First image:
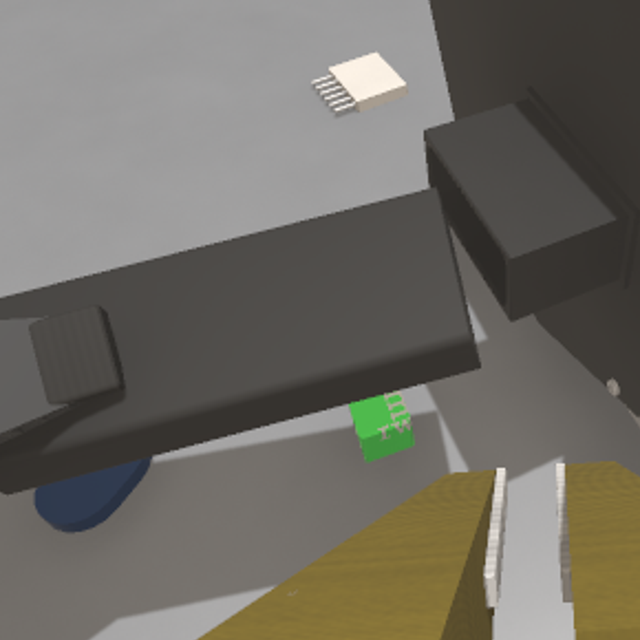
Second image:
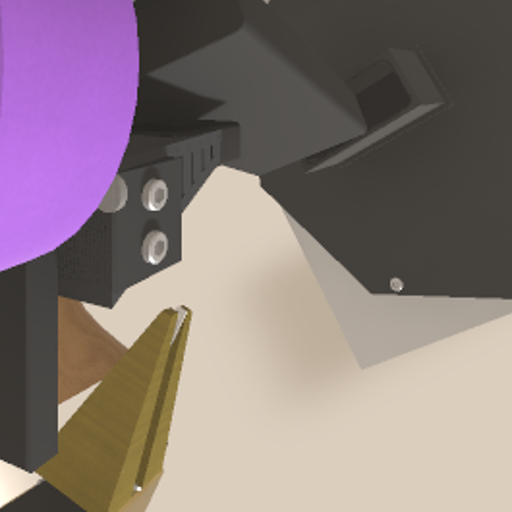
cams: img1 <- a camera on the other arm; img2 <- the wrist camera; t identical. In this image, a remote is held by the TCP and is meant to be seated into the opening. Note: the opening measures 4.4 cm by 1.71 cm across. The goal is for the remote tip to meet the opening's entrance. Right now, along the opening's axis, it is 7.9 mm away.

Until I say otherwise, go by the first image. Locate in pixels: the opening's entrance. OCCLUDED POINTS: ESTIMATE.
[464, 223]
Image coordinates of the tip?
[458, 274]
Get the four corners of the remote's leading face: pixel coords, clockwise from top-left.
[435, 182], [448, 222], [482, 372], [471, 338]
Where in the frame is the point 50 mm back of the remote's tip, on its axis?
[241, 330]
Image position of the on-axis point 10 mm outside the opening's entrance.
[426, 236]
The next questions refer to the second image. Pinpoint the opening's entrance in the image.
[345, 113]
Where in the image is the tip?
[302, 133]
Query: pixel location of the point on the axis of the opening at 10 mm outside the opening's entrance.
[333, 114]
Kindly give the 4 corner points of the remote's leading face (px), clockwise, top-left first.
[241, 135], [352, 88], [369, 131], [254, 177]
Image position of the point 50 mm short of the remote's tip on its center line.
[246, 101]
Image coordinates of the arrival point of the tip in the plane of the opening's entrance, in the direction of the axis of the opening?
[312, 132]
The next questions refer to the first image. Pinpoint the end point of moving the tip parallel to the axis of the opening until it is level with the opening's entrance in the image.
[490, 262]
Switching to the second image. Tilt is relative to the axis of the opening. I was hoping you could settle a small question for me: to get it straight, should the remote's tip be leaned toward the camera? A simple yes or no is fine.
Yes
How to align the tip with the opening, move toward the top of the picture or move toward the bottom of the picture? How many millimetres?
Up, 5 mm
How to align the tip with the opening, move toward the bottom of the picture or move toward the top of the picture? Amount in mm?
Up, 5 mm
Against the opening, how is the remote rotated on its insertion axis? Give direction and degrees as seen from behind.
Clockwise 5.9°
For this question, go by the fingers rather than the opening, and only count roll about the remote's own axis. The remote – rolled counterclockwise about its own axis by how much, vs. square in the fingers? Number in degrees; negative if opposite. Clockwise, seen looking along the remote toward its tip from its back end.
24.6
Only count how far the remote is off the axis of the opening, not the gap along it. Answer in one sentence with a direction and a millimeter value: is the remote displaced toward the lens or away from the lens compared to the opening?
It is displaced 13 mm away from the lens.
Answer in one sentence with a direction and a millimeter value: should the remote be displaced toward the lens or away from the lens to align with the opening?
It should be displaced 13 mm toward the lens.
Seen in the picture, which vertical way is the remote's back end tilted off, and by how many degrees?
Up, 13.2°
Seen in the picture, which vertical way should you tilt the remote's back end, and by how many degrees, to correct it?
Down, 13.2°
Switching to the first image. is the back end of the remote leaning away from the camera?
yes
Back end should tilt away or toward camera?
toward
